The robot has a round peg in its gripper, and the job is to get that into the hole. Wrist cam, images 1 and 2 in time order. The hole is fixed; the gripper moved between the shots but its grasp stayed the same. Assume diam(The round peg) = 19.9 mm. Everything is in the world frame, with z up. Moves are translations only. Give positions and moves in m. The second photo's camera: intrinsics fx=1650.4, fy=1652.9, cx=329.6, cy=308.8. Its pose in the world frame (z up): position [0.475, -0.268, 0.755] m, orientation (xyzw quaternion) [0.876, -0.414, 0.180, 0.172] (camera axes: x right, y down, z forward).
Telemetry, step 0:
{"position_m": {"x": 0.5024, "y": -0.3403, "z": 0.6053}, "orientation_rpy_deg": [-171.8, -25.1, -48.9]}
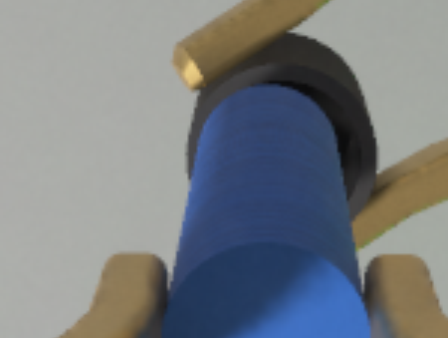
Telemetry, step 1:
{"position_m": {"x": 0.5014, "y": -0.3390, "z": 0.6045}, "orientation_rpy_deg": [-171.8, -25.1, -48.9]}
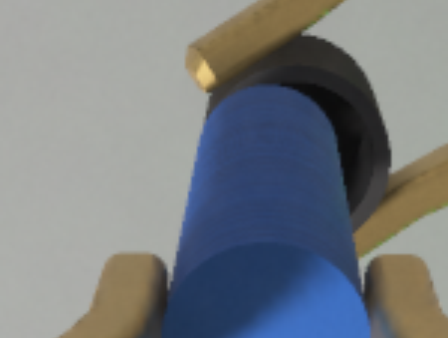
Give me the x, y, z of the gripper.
{"x": 0.5014, "y": -0.3390, "z": 0.6045}
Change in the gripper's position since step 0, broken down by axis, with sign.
{"x": -0.0010, "y": 0.0013, "z": -0.0008}
